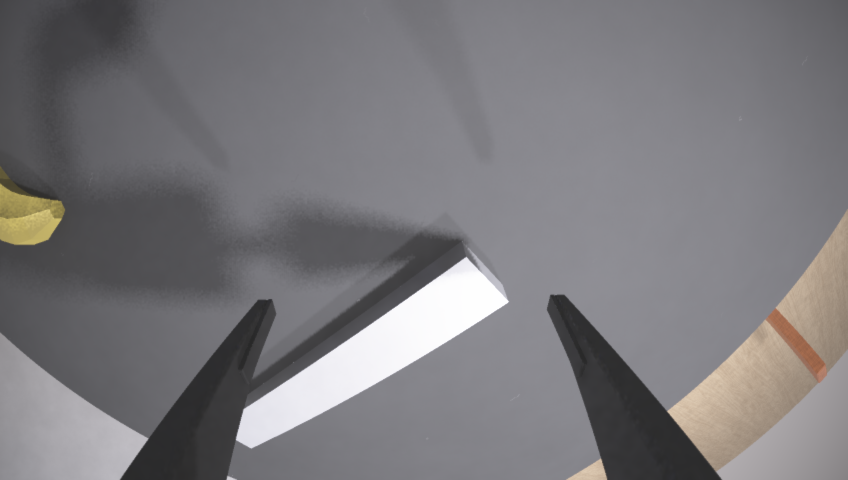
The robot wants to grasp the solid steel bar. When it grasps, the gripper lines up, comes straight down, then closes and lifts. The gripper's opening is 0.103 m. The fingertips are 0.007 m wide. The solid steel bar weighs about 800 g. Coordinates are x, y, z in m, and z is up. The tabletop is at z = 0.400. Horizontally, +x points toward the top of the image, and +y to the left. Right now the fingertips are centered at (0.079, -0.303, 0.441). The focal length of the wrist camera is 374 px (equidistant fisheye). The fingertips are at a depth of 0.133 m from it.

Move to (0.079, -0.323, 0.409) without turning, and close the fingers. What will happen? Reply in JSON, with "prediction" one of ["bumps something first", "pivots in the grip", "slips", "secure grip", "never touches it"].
{"prediction": "slips"}

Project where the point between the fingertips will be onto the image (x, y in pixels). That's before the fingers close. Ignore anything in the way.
(457, 257)

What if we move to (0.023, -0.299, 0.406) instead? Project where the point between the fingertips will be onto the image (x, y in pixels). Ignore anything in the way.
(404, 346)

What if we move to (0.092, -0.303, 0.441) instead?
(410, 277)

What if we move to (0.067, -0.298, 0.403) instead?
(400, 273)

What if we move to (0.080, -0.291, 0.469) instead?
(373, 363)

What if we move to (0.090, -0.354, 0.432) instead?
(545, 263)

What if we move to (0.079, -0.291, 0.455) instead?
(377, 335)
